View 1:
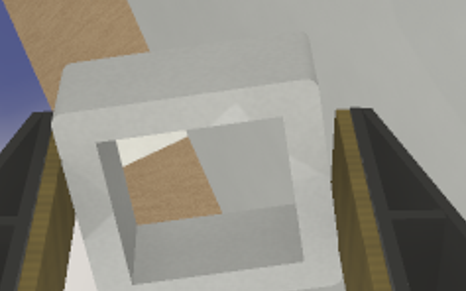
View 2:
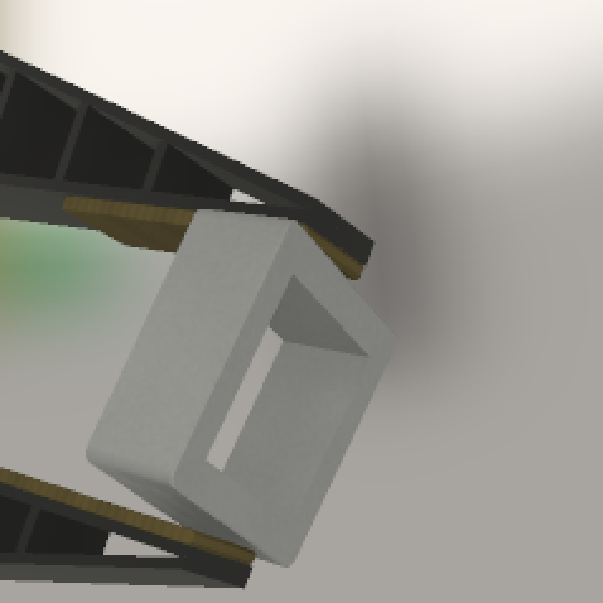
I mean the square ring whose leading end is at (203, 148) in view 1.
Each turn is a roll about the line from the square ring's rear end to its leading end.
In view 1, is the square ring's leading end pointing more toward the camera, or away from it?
Away
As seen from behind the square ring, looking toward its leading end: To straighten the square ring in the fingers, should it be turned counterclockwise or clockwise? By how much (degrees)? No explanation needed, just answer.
Clockwise, 9°
